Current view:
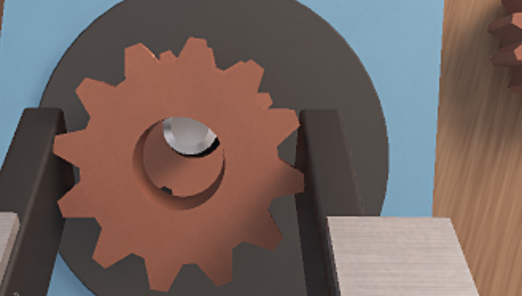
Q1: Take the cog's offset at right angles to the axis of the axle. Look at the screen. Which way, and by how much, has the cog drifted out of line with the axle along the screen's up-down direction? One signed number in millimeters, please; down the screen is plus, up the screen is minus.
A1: +6.1 mm

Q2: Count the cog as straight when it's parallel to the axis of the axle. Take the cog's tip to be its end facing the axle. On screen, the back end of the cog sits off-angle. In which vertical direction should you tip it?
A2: Up

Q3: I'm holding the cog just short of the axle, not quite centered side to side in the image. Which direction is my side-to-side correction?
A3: Rightward.
